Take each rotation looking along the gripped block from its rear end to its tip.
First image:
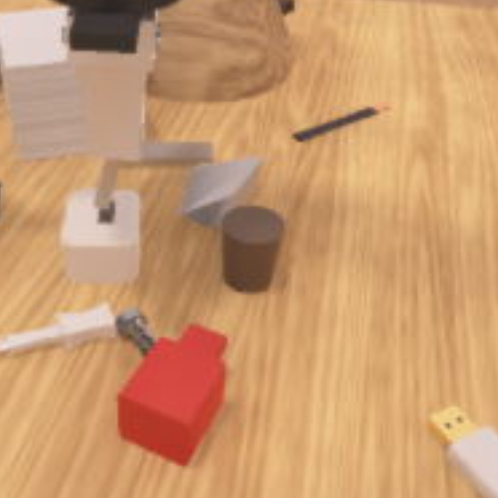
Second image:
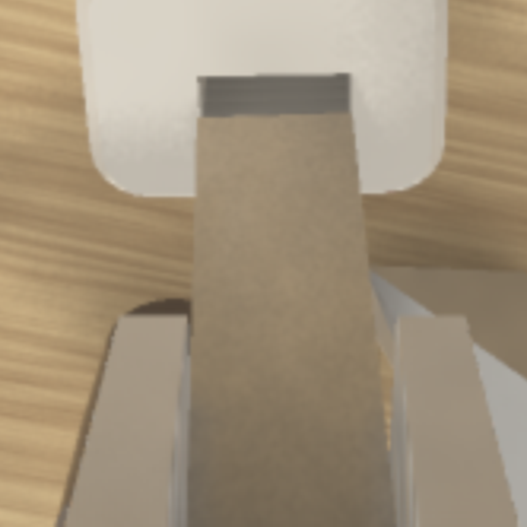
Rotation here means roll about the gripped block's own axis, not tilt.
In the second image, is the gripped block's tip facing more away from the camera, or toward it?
away
